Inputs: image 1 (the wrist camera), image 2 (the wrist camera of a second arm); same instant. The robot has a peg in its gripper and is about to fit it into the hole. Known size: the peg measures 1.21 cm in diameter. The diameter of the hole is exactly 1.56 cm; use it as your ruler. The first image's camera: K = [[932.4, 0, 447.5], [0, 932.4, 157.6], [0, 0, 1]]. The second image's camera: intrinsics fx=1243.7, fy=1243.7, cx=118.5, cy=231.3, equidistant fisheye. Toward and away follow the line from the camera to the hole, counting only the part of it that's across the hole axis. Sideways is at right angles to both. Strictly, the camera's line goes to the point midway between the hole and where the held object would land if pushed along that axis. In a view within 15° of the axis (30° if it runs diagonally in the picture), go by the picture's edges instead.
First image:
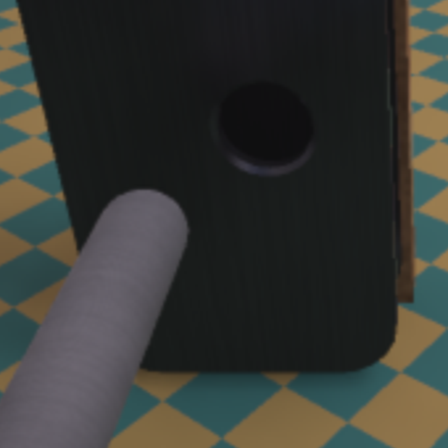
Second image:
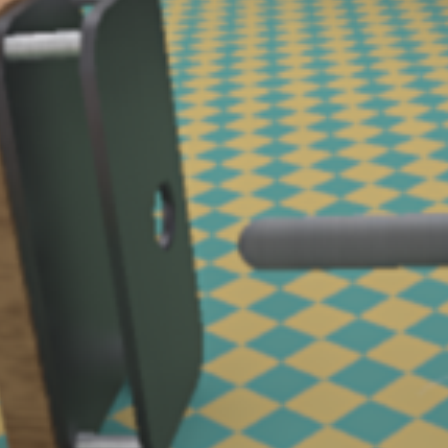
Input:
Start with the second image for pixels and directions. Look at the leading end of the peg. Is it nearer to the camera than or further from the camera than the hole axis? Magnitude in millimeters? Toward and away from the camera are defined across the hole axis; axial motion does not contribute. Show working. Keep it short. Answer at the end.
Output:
The second image: tip at (238, 245), hole at (165, 214)
The first image: tip at (153, 209), hole at (264, 129)
Let g be the gap along the axis, d the offset away from the second image's camera, and s the offset downward in the second image
s ≈ 7.4 mm
In the second image it looks 16.3 mm out along the axis: 0.96 g + 0.27 d = 16.3
In the first image it looks -10.9 mm across the axis (right is positive): 1.0 d - 0.03 s = -10.9
Solving: g = 20.0 mm, d = -10.7 mm
Answer: Nearer, 10.7 mm
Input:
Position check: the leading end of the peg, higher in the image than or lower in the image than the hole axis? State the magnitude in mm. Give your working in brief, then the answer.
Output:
Tip at (238, 245), hole at (165, 214)
Gap along the axis ≈ 20.0 mm
Pushed straight in, it lands at (153, 246)
Its miss has a component of 31.7 px toward the bottom of the picture
Scale that way ≈ 4.25 px/mm
Offset = 31.7 / 4.25 = 7.5 mm
Answer: Lower, 7.5 mm
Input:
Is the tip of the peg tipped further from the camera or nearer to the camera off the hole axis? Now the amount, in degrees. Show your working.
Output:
If it were straight, the peg would be seen about 78° from end-on
It's seen about 79° from end-on
Its rear end leans 79 - 78 = 1° further from the camera, so its tip points nearer to the camera
Answer: Nearer, 1°
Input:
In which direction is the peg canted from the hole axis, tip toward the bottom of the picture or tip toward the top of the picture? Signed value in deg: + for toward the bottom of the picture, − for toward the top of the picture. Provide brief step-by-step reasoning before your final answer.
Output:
Tip at (238, 245)
30 mm back along its center line: (369, 242)
If it were straight, that would be at (369, 244)
The difference has a component of 1.9 px toward the top of the picture
At about 4.51 px/mm, that's 1.9 / 4.51 = 0.4 mm
Its rear end leans asin(0.4 / 30) = 1° that way, so its tip points toward the bottom of the picture
Answer: 1
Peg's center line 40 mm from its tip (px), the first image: (59, 413)
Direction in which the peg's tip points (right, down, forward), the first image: [-0.02, -0.50, 0.87]
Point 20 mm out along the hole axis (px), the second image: (247, 213)
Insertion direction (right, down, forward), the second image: [-0.95, 0.01, 0.31]
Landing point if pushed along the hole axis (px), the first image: (187, 142)
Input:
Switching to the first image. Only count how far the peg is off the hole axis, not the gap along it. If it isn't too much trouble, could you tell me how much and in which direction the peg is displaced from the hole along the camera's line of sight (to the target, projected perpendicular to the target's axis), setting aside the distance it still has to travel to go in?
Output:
7.9 mm away from the camera
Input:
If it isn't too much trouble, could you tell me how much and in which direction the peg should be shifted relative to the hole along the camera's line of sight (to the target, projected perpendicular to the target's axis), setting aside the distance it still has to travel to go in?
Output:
7.9 mm toward the camera
